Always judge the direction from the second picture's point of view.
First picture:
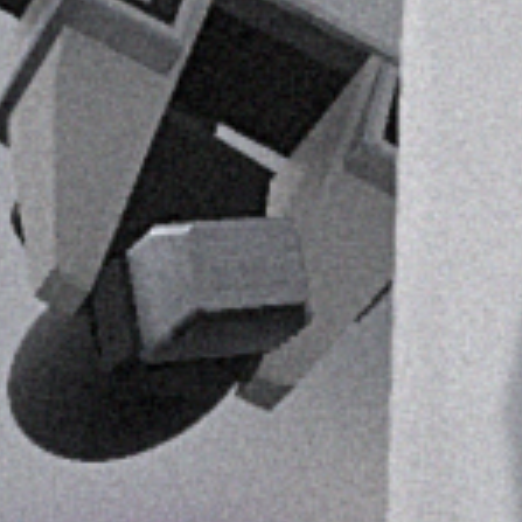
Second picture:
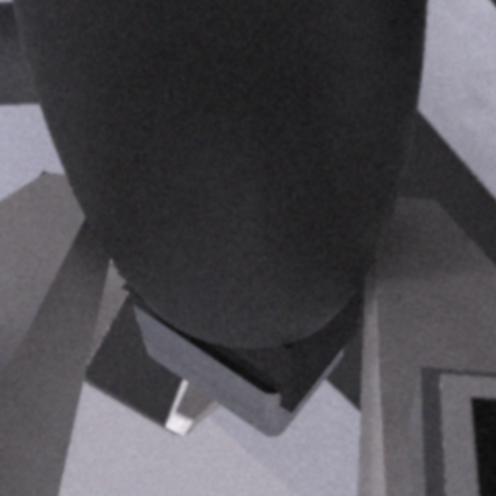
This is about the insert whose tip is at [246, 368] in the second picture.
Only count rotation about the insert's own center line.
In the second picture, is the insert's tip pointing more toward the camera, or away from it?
Away

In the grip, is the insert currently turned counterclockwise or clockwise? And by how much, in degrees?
Clockwise, 32 degrees

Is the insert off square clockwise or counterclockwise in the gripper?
Clockwise
